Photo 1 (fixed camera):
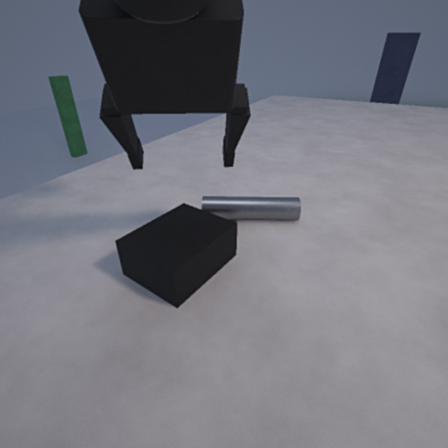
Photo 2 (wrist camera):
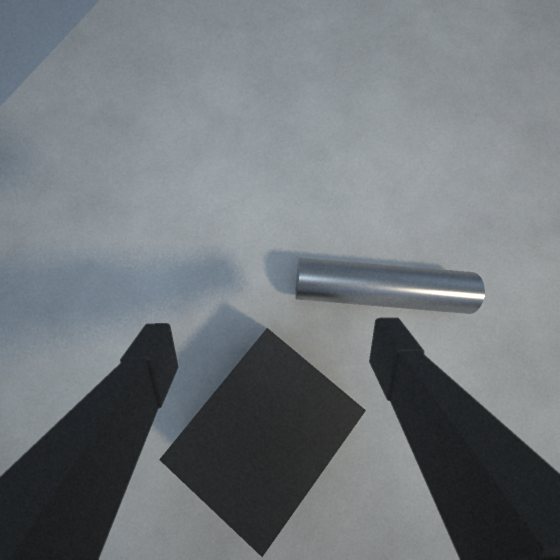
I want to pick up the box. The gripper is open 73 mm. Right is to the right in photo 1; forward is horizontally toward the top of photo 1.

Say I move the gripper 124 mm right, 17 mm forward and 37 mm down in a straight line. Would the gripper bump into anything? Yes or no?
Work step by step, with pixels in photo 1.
Path of the gripper's tip: [183, 159] to [306, 188]
Height above the table: 86 mm to 49 mm
Nothing is in the way.
Answer: No
